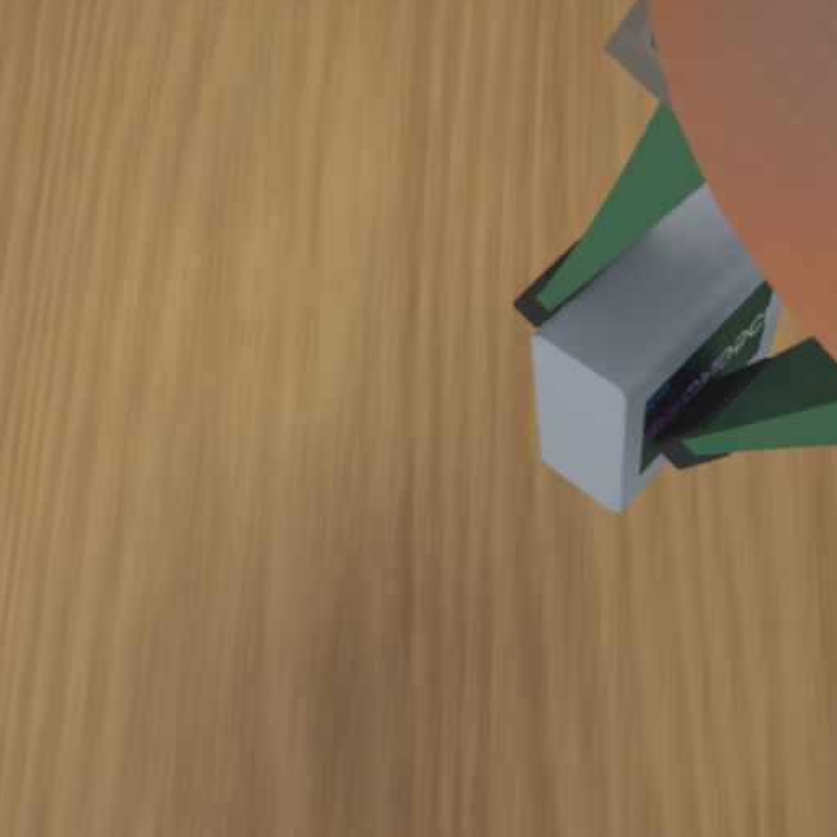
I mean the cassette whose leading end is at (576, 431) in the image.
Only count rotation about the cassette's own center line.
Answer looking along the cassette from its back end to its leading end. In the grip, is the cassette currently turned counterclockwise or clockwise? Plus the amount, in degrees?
clockwise, 27°
